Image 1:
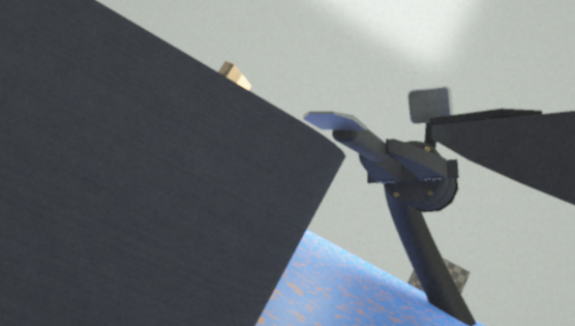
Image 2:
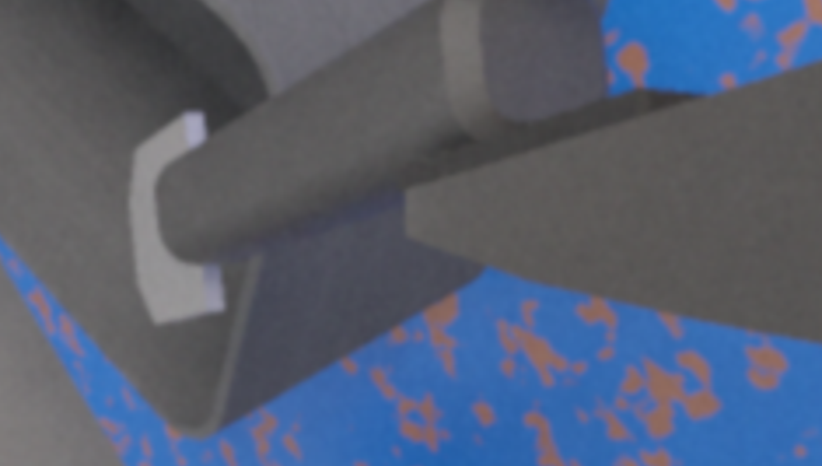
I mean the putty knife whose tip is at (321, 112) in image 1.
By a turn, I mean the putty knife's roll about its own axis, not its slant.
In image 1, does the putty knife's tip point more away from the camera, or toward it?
toward

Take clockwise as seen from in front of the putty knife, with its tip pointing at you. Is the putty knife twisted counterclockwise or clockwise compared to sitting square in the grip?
clockwise
